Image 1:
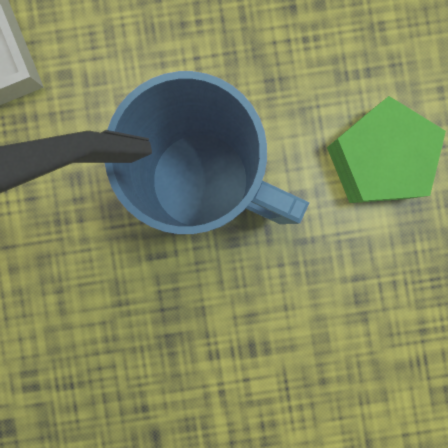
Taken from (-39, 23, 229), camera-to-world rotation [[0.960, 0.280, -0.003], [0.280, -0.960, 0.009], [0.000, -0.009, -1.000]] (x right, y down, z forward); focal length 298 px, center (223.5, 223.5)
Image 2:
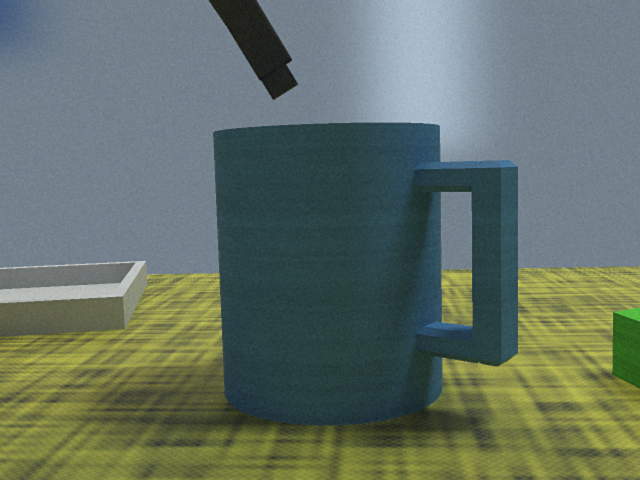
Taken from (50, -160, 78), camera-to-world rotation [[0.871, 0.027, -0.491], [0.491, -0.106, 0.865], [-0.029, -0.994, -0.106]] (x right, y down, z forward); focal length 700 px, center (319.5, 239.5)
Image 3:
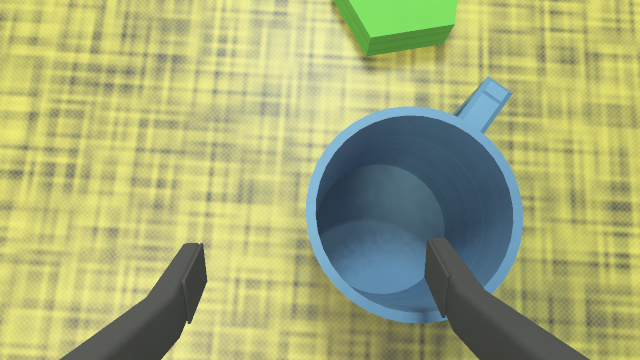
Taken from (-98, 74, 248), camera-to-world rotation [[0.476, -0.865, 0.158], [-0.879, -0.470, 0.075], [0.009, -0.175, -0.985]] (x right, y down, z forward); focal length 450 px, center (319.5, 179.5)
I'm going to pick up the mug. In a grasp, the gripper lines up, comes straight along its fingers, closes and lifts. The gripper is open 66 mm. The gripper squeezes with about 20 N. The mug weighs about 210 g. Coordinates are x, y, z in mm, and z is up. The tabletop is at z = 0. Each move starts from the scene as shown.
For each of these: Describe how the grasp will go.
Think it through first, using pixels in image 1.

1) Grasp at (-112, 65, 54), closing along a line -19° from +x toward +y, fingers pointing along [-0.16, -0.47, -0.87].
Open fingertips: (80, 92) and (171, 156)
Their height above the table: 54 mm
Way in: clear.
The fingers overlap it by 44 mm from their tips.
Width at the pads: 5 mm
Once gripped, the pads press on it about 5° from head-on.
Weight: about 210 g
Center of mass: (204, 176)
The pads can hold that.
Answer: It's held firmly, and lifts cleanly.

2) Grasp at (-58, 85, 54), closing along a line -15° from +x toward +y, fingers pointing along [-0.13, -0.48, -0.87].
Open fingertips: (174, 89) and (270, 146)
Their height above the table: 54 mm
Way in: clear.
The fingers overlap it by 20 mm from their tips.
They meet a corner or a slope.
That's too steep for friction to hold.
Answer: It slips out as the fingers close.

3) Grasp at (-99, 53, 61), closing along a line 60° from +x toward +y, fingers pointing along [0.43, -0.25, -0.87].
Open fingertips: (95, 187) and (178, 106)
Their height above the table: 61 mm
Way in: a finger hits the mug at (167, 84).
Answer: A finger hits the mug on the way in.

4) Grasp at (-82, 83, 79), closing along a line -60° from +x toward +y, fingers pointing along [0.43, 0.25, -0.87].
Open fingertips: (160, 26) and (190, 152)
Their height above the table: 79 mm
Way in: clear.
The fingers overlap it by 15 mm from their tips.
Width at the pads: 5 mm
Once gripped, the pads press on it about 10° from head-on.
Weight: about 210 g
Center of mass: (204, 176)
The pads can hold that.
Answer: It's held firmly, and lifts cleanly.

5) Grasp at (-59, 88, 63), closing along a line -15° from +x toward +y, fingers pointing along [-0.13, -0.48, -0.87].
Open fingertips: (172, 75) and (272, 136)
Their height above the table: 63 mm
Way in: clear.
The fingers overlap it by 12 mm from their tips.
They only catch its edge, so the first finger pushes it aside.
Answer: A finger catches its edge, and pushes it aside.

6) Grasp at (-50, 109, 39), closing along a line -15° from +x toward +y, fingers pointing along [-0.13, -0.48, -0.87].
Open fingertips: (201, 67) and (290, 120)
Their height above the table: 39 mm
Way in: clear.
Between the pads: nothing. They close 18 mm to the side of it.
Answer: The fingers miss it, and close on air.
